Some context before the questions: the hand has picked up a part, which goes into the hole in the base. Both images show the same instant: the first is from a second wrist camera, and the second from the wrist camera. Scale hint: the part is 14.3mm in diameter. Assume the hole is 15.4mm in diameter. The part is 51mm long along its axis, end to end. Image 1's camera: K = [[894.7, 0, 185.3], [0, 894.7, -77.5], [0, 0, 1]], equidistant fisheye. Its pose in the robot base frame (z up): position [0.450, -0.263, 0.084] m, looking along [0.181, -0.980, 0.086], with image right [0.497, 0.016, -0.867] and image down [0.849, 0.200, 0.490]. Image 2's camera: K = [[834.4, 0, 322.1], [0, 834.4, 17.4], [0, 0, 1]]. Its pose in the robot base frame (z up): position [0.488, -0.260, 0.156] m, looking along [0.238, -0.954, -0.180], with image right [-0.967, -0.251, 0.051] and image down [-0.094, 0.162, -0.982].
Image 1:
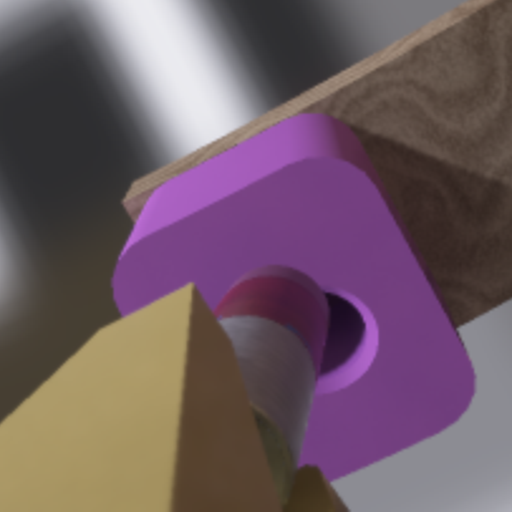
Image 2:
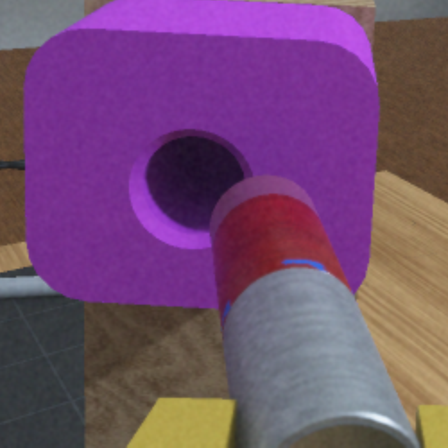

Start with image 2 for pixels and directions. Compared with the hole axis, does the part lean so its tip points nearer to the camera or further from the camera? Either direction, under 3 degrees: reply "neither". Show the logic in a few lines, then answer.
Tip at (263, 225)
30 mm back along its center line: (298, 351)
If it were straight, that would be at (236, 356)
The difference has a component of 18.5 px nearer to the camera
At about 9.36 px/mm, that's 18.5 / 9.36 = 2.0 mm
Its tail end leans asin(2.0 / 30) = 4° that way, so its tip points further from the camera
So: further
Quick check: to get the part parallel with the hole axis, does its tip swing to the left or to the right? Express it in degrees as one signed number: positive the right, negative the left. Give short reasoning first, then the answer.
Tip at (263, 225)
30 mm back along its center line: (298, 351)
If it were straight, that would be at (236, 356)
The difference has a component of 57.4 px to the right
At about 10.22 px/mm, that's 57.4 / 10.22 = 5.6 mm
Its tail end leans asin(5.6 / 30) = 11° that way, so its tip points to the left
So: +11
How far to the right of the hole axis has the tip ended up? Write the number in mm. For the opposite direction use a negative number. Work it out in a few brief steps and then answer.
Tip at (263, 225), hole at (192, 189)
Gap along the axis ≈ 11.8 mm
Pushed straight in, it lands at (270, 191)
Its miss has a component of 75.0 px to the right
Scale that way ≈ 6.82 px/mm
Offset = 75.0 / 6.82 = 11.0 mm
So: +11.0
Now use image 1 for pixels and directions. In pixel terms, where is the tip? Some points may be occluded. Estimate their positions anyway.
(275, 315)
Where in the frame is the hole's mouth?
(315, 341)
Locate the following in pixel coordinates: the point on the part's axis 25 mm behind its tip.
(249, 374)
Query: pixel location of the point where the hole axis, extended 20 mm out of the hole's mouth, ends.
(320, 408)
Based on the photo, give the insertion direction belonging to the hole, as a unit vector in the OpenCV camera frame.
[0.10, 0.00, 0.99]
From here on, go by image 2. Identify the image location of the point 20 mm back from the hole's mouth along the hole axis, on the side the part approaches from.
(164, 252)
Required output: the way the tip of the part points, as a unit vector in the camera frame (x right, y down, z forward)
[-0.18, -0.17, 0.97]
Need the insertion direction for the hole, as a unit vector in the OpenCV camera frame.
[0.02, -0.18, 0.98]
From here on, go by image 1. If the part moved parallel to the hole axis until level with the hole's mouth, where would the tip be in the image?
(276, 282)
